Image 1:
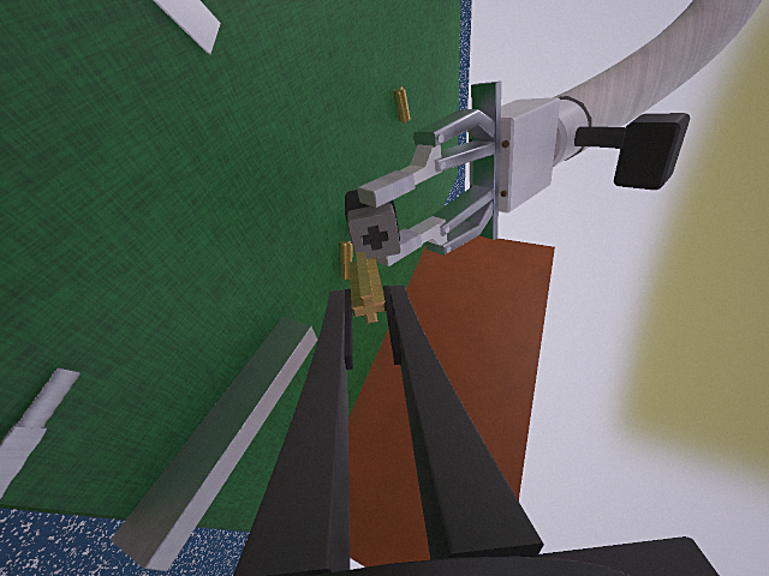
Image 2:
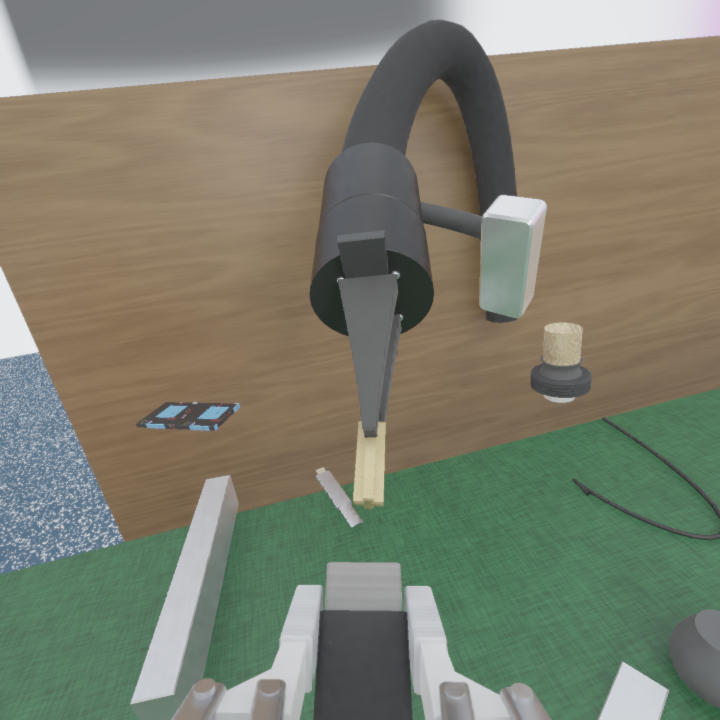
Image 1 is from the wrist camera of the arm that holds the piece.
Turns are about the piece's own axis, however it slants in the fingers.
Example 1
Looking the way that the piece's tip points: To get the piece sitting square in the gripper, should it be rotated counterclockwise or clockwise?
Clockwise
